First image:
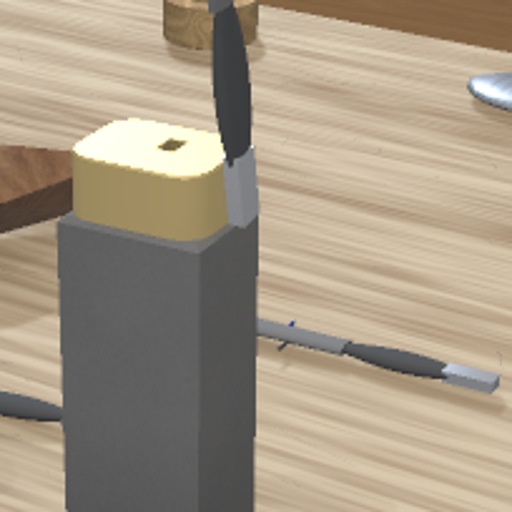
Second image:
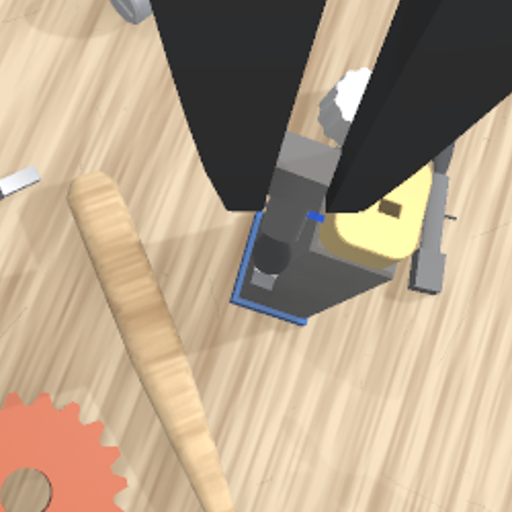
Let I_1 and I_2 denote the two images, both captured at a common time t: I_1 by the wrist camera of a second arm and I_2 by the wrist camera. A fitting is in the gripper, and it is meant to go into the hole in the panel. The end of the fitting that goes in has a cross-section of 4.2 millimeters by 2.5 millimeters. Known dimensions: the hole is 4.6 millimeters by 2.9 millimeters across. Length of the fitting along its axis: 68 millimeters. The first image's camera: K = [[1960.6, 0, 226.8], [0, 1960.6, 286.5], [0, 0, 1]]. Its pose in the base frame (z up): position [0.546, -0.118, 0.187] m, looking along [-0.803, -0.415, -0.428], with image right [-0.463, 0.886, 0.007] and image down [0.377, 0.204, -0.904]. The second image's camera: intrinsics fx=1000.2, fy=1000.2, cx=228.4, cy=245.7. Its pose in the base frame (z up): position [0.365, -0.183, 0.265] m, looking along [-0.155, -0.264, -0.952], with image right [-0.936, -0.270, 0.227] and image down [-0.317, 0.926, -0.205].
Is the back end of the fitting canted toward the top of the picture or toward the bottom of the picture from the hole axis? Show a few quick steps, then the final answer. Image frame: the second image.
Leading end at (262, 281)
50 mm back along its center line: (290, 201)
If it were straight, that would be at (351, 222)
The difference has a component of 19.4 px toward the top of the picture
At about 6.63 px/mm, that's 19.4 / 6.63 = 2.9 mm
Its back end leans asin(2.9 / 50) = 3° that way, so its leading end points toward the bottom of the picture
Answer: up
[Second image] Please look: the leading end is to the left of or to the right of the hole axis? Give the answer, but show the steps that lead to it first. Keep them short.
Leading end at (262, 281), hole at (390, 208)
Gap along the axis ≈ 1.0 mm
Pushed straight in, it lands at (261, 282)
Its miss has a component of 130.3 px to the left
Scale that way ≈ 4.77 px/mm
Offset = 130.3 / 4.77 = 27.3 mm
Answer: left
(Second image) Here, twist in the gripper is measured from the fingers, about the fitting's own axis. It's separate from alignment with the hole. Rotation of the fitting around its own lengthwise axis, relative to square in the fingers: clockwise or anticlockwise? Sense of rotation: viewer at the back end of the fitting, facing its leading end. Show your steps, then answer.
Across its leading end, its midline runs from (252, 277) to (273, 285)
Square in the fingers, that would run from (251, 281) to (273, 281)
So it's rolled about 21° clockwise
Answer: clockwise
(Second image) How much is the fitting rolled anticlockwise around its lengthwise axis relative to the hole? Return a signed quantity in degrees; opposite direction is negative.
-5
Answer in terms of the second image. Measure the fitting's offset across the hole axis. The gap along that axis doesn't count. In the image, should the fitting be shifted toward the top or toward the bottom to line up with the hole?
Toward the top
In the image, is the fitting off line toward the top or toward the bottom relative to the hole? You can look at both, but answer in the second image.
Toward the bottom
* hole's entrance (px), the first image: (172, 145)
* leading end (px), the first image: (244, 218)
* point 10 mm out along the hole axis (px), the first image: (171, 82)
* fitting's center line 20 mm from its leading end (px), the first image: (232, 90)
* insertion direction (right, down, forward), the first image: [-0.01, 0.90, 0.43]
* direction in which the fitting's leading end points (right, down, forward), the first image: [0.09, 0.82, 0.57]
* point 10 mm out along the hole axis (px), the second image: (409, 195)
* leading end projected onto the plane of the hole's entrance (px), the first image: (244, 225)
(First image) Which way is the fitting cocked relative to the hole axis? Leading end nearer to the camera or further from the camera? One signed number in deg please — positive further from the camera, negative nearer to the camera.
9
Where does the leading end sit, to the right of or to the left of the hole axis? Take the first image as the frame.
right
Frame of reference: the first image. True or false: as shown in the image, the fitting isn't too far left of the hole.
True
